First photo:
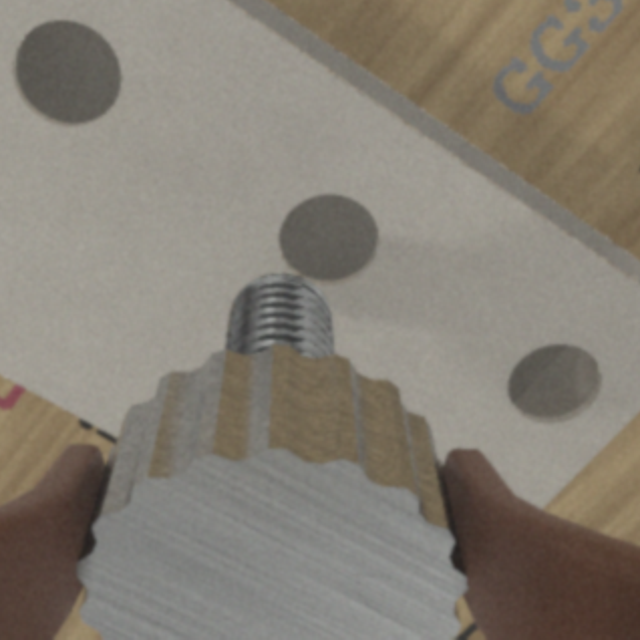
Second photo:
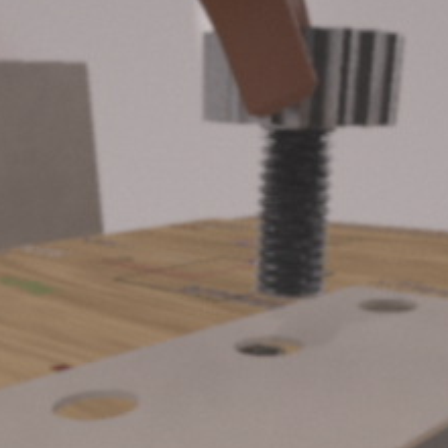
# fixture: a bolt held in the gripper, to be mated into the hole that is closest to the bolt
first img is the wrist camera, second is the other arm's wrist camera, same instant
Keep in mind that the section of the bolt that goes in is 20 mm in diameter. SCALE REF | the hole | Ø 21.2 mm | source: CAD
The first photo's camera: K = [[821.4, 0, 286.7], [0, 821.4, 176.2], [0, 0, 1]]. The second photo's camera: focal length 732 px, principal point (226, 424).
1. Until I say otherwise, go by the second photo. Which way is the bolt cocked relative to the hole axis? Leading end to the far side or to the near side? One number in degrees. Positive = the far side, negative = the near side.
1
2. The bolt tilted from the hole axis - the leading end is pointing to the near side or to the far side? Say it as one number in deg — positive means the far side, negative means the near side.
1
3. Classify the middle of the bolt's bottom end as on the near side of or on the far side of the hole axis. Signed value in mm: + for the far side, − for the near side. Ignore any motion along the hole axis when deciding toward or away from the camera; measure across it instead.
-10.7
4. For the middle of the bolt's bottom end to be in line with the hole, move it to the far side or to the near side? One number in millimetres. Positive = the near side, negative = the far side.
-10.7
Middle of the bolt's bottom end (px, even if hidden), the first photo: (281, 314)
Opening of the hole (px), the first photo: (328, 241)
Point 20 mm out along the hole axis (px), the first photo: (334, 286)
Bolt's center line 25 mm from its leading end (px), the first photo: (277, 400)
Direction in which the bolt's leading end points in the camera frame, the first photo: [0.01, -0.41, 0.91]
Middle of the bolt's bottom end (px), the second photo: (288, 292)
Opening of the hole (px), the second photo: (268, 345)
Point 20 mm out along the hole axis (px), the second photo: (267, 278)
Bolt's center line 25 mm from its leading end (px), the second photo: (294, 197)
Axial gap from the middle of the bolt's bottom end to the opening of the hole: 18.2 mm
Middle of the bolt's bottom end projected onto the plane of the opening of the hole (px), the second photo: (289, 356)
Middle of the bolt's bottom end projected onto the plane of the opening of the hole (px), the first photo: (281, 271)
